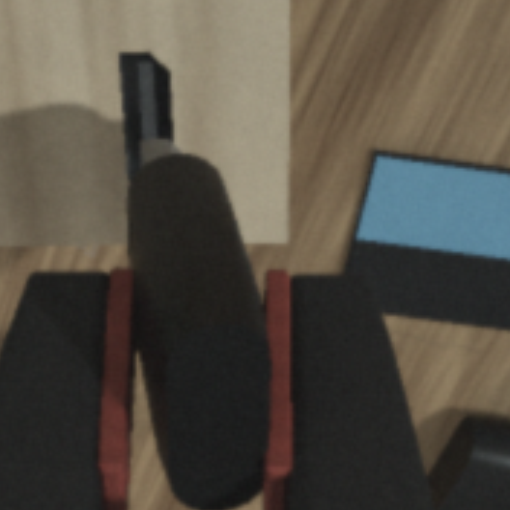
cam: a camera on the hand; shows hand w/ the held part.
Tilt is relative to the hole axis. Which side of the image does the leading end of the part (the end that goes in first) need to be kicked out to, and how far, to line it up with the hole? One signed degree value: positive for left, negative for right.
-9°

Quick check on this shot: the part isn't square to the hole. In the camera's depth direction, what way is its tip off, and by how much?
Away from the camera, 6°

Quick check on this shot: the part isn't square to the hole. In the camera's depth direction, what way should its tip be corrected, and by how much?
Toward the camera, 6°

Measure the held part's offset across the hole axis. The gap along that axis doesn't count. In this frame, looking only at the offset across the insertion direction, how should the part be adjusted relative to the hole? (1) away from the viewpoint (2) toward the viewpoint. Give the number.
2

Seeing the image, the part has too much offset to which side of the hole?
The right
